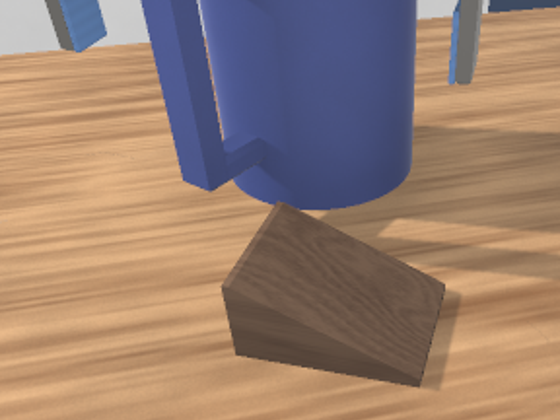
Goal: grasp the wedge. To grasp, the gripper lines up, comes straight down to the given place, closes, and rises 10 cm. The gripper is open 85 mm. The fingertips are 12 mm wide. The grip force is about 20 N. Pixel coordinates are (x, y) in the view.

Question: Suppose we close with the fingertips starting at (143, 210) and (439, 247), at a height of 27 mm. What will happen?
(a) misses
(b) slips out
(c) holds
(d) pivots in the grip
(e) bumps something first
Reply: a
